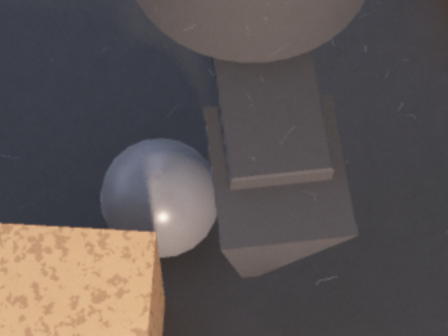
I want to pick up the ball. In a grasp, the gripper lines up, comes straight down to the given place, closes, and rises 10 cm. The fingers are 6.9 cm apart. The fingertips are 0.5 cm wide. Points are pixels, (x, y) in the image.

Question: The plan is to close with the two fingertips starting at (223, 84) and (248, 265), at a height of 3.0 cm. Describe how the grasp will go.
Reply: The fingers miss it, and close on air.
